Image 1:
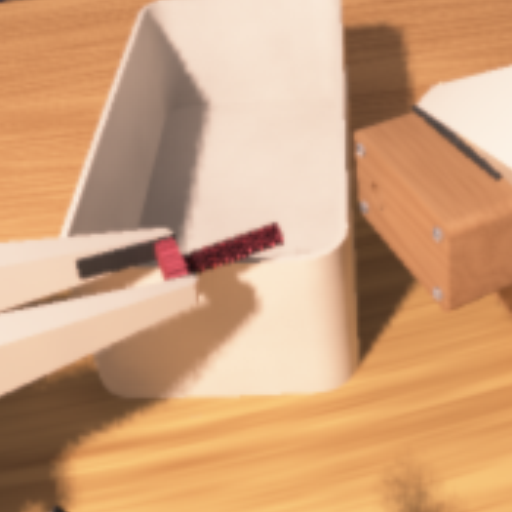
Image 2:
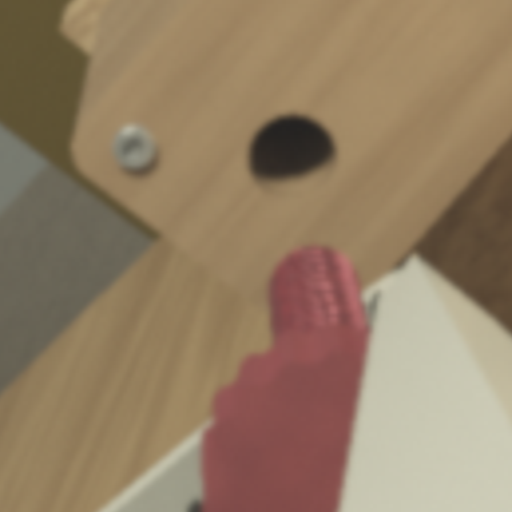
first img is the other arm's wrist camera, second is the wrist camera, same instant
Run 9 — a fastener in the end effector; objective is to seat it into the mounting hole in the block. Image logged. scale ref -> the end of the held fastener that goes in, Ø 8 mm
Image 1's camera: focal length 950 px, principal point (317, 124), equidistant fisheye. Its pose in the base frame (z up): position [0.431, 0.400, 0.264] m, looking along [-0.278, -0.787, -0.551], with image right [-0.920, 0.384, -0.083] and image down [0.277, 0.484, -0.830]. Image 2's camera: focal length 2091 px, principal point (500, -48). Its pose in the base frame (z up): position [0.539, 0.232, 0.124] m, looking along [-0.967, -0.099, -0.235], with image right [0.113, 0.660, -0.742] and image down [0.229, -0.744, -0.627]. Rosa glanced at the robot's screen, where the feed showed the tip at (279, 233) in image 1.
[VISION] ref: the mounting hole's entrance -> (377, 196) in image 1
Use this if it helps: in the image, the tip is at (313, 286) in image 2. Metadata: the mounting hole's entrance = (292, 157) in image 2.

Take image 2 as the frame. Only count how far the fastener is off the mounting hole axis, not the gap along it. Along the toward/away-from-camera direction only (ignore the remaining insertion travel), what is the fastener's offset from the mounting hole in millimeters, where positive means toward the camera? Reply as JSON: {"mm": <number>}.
{"mm": -1.1}

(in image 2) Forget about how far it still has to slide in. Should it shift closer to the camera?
Yes

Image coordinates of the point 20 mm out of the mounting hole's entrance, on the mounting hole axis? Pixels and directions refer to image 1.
(320, 216)

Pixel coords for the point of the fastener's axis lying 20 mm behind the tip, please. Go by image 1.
(219, 254)

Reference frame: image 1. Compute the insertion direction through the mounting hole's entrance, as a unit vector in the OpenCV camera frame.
[0.91, -0.29, 0.31]

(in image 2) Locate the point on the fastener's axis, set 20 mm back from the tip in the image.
(326, 379)

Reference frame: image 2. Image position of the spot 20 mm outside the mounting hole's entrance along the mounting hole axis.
(300, 221)

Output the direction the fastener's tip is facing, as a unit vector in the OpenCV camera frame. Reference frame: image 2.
[-0.14, -0.20, 0.97]

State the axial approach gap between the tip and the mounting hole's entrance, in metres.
0.0340 m

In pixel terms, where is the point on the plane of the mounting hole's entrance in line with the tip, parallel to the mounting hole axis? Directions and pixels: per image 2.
(297, 167)

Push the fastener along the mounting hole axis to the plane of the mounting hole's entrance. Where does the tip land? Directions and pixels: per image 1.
(376, 198)

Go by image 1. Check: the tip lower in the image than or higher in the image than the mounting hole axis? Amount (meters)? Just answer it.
lower, 0.0005 m

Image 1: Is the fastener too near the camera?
No
